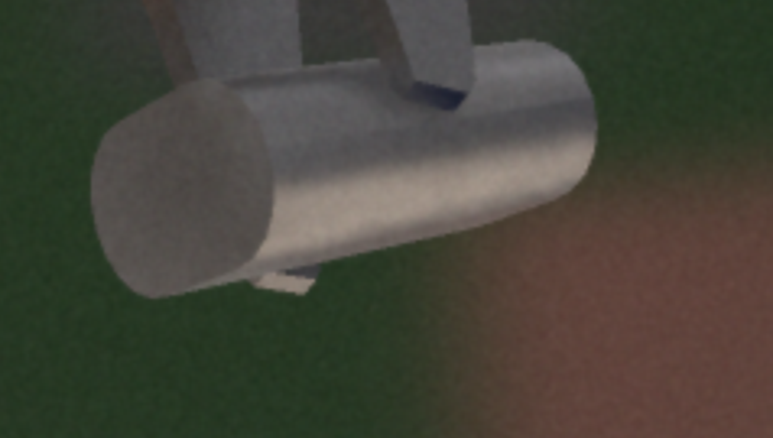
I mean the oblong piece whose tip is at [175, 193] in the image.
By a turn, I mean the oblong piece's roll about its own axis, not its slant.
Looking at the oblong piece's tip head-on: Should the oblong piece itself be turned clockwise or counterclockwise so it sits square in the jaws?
counterclockwise
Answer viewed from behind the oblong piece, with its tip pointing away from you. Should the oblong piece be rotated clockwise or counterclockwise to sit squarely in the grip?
clockwise
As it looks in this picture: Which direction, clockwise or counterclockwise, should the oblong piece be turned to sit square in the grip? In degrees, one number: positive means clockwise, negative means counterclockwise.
-23
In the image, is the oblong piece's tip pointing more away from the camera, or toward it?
toward
